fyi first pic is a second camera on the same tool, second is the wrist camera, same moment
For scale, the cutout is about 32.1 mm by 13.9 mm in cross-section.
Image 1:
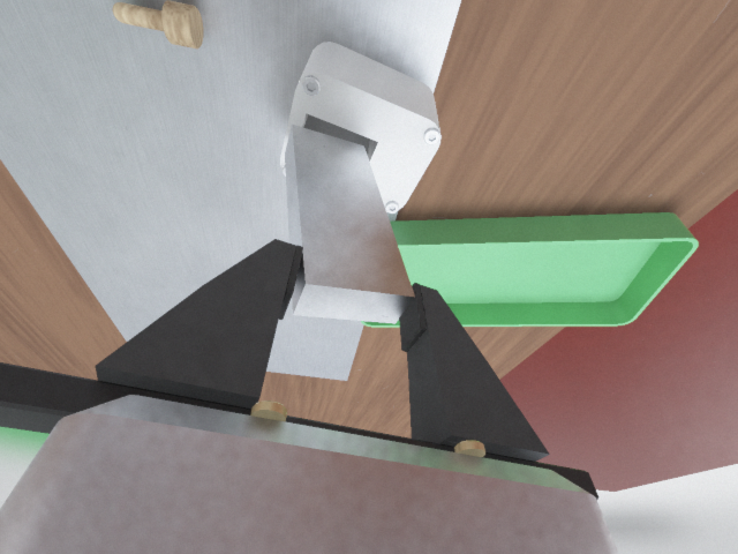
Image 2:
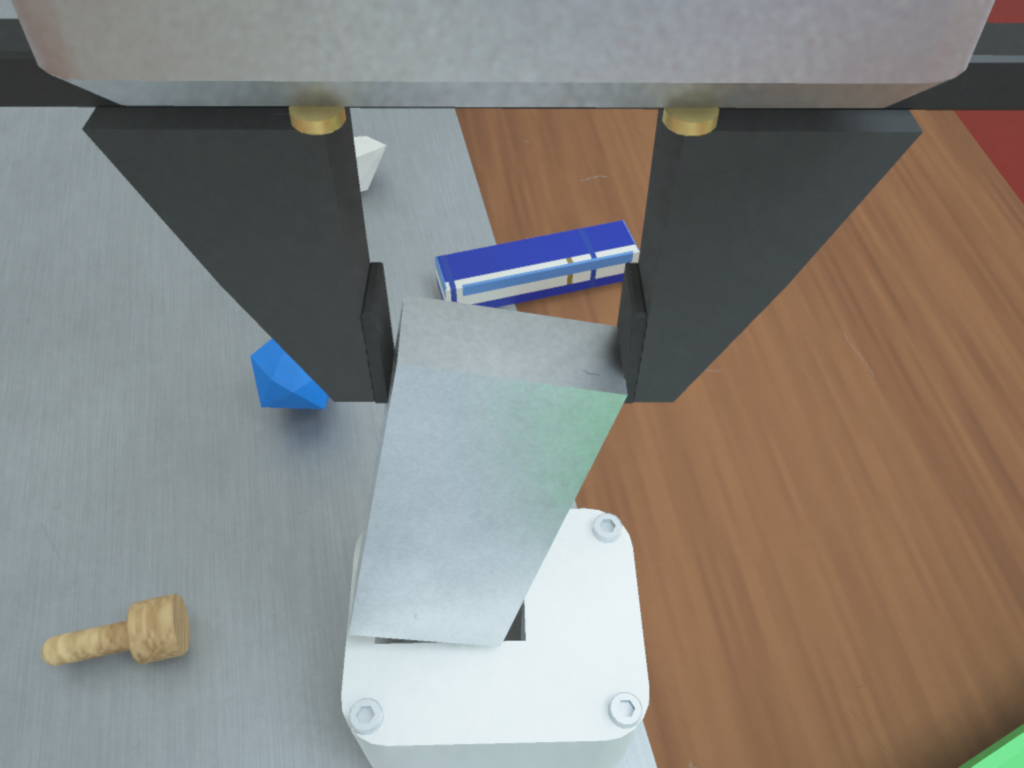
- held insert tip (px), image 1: (324, 149)
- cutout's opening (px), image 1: (338, 142)
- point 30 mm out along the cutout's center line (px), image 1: (330, 182)
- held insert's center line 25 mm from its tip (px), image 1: (331, 183)
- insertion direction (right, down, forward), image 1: [0.05, -0.76, 0.65]
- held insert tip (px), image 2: (427, 611)
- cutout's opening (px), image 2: (450, 610)
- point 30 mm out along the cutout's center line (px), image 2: (443, 552)
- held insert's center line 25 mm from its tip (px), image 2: (446, 552)
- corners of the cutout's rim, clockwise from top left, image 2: (378, 581), (523, 578), (526, 640), (374, 644)
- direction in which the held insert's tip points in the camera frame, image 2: [-0.22, 0.64, 0.74]
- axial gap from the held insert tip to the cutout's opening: 5.6 mm
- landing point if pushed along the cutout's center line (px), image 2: (429, 620)
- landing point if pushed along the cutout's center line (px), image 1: (326, 142)
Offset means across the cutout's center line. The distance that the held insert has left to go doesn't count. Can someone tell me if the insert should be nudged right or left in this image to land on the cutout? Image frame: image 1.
It should be nudged right.
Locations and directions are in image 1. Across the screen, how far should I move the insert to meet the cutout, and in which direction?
4.8 mm to the right
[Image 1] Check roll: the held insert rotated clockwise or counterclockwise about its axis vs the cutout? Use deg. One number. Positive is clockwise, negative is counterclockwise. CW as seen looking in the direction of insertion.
1
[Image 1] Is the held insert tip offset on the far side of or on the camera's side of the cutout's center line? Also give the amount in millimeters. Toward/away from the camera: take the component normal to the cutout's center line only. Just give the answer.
1.7 mm to the far side
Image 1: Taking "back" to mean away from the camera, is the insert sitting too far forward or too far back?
too far back
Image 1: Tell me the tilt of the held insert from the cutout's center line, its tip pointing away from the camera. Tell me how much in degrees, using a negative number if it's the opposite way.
4
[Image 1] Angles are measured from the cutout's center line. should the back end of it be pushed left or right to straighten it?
left
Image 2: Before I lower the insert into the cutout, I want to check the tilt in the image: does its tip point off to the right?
No
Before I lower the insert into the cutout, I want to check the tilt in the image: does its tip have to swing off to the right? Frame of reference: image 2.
Yes
